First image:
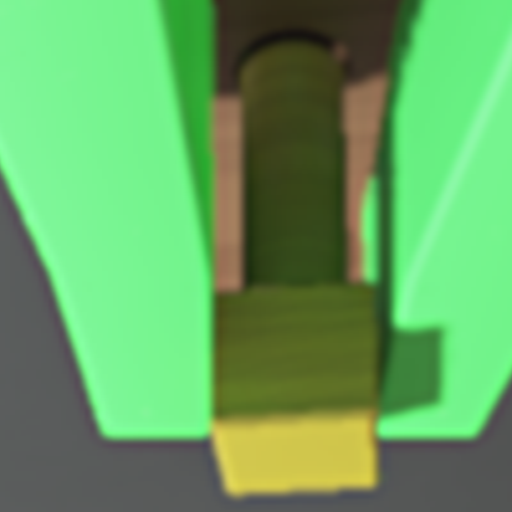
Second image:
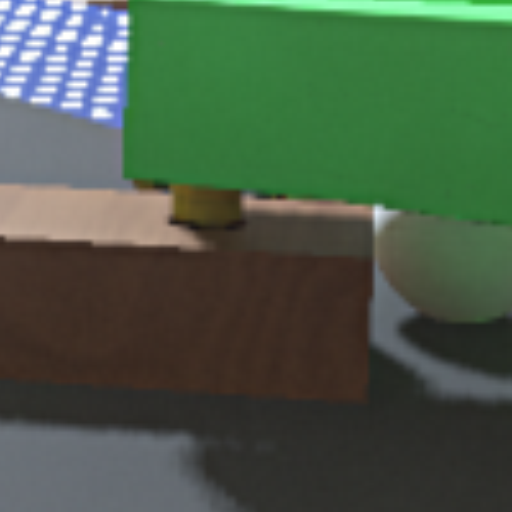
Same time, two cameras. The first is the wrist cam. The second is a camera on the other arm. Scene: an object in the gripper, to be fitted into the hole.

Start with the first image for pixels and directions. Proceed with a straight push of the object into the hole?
Yes. It's lined up and straight, so slide it straight in.
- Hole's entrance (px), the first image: (292, 71)
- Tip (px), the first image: (292, 72)
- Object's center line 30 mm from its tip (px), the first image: (298, 408)
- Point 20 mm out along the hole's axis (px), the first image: (295, 289)
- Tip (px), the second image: (206, 220)
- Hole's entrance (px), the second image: (206, 221)
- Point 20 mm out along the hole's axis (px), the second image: (214, 54)
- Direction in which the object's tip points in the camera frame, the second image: [-0.03, 0.97, 0.22]
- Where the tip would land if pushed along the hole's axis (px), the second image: (206, 221)
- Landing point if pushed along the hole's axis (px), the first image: (292, 71)
